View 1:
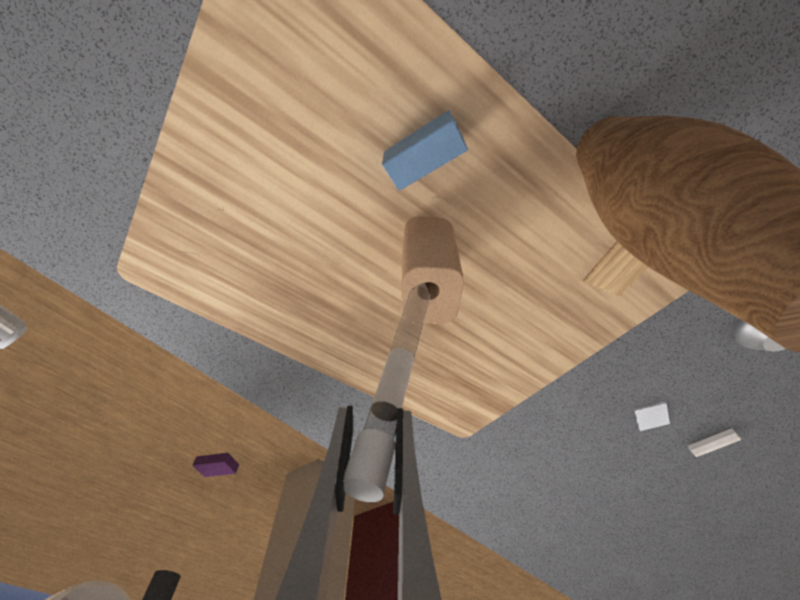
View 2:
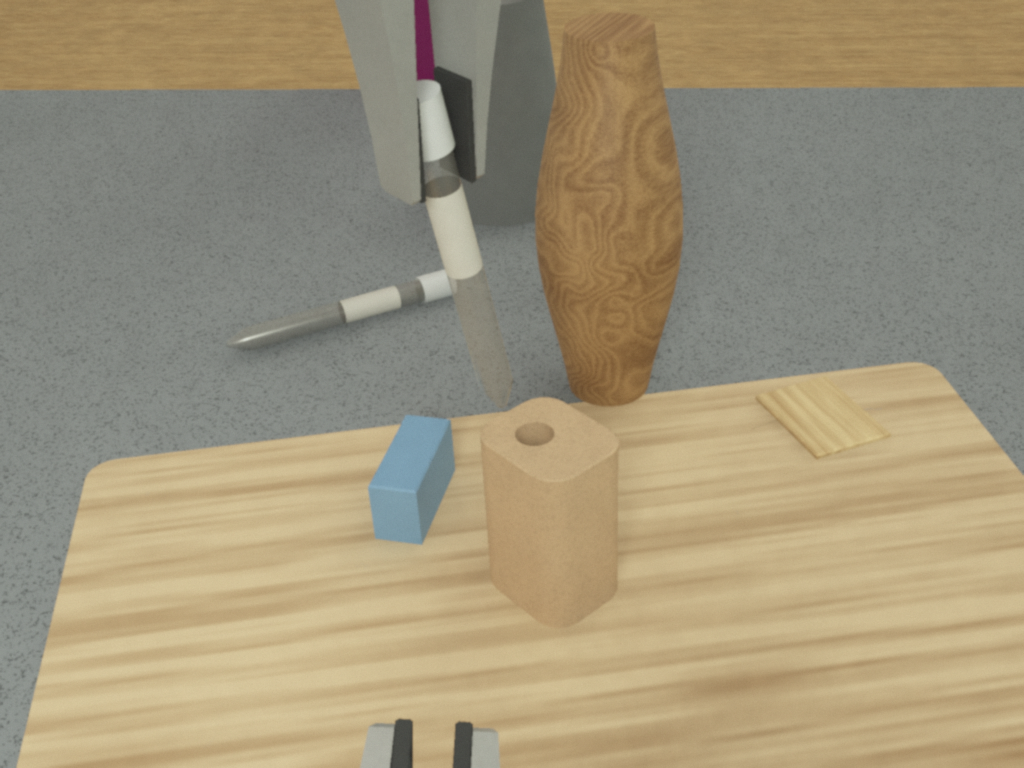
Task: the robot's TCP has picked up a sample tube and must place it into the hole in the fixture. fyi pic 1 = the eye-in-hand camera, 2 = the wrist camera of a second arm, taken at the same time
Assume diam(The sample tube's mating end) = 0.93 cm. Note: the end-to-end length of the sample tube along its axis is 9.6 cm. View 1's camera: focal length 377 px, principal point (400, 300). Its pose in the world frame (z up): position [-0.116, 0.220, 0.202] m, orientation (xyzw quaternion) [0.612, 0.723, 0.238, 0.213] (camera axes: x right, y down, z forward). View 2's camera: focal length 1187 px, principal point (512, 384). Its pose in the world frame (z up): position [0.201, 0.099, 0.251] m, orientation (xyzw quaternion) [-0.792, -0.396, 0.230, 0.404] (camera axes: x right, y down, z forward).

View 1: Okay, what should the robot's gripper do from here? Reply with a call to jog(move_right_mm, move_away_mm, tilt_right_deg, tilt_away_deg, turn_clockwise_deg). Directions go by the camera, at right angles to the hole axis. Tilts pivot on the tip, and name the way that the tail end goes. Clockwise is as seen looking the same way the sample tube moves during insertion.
jog(2.5, 9.0, 11, 2, 0)
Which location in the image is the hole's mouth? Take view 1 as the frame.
(428, 291)
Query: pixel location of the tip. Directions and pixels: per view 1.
(422, 285)
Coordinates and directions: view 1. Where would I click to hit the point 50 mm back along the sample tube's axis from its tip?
(399, 362)
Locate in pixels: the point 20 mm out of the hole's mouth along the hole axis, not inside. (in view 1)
(430, 317)
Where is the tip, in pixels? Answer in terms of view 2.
(502, 405)
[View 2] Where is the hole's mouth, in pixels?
(534, 433)
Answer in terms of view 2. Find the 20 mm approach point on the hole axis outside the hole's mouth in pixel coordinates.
(532, 373)
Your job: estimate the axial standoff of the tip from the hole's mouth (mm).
7.3 mm
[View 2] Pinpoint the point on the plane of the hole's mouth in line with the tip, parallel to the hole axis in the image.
(503, 426)
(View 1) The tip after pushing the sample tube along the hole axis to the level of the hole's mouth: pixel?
(422, 276)
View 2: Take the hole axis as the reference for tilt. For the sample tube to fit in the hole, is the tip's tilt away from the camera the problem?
Yes
